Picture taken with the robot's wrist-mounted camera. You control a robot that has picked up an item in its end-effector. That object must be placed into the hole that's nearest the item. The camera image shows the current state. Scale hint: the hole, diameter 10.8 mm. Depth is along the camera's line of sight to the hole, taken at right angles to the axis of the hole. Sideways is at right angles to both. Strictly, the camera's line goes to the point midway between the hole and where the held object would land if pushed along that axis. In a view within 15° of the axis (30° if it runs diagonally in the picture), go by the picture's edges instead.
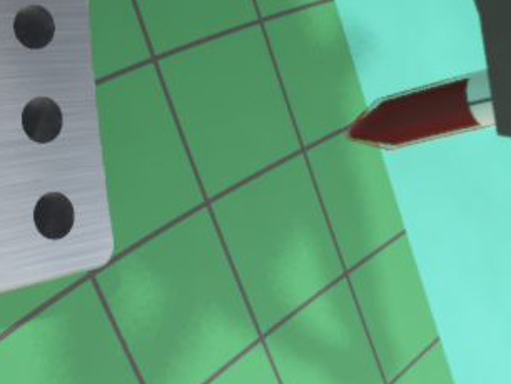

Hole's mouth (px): (54, 215)
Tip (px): (349, 134)
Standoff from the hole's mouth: 86 mm
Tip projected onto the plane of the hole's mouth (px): (50, 223)
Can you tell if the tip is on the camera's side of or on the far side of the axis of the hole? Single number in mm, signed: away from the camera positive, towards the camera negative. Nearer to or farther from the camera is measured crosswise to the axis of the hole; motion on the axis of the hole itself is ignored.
-1
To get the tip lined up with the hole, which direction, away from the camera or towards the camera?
Away
